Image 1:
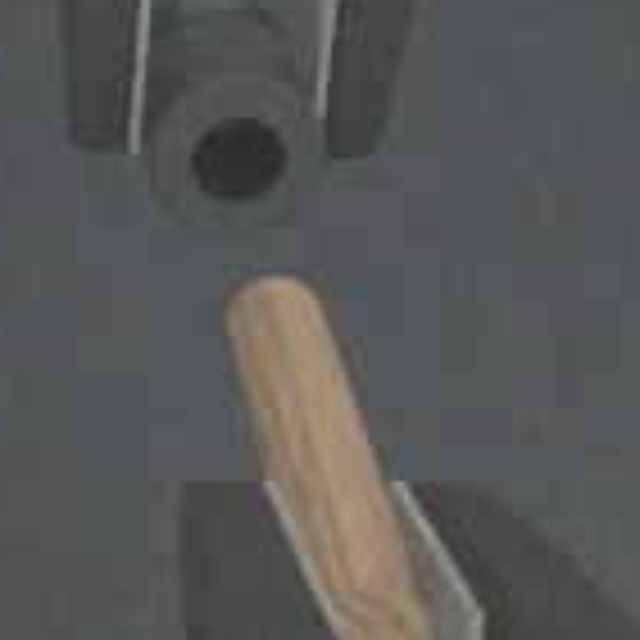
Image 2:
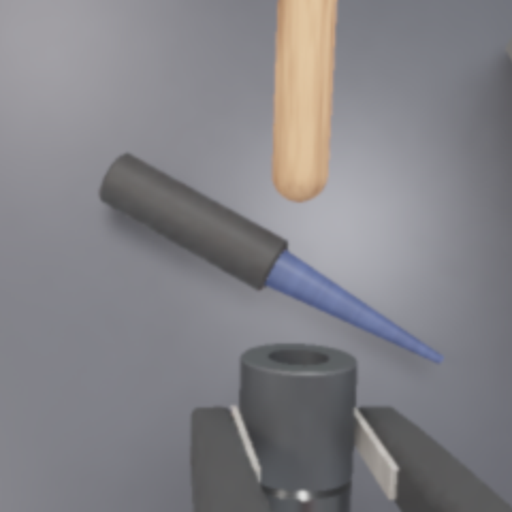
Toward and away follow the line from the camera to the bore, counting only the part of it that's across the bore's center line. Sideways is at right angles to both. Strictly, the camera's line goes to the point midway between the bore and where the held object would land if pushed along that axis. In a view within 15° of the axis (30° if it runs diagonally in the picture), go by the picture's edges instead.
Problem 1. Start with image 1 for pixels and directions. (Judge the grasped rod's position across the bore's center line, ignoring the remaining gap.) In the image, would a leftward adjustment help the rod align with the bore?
No

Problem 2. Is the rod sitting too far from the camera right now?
Yes
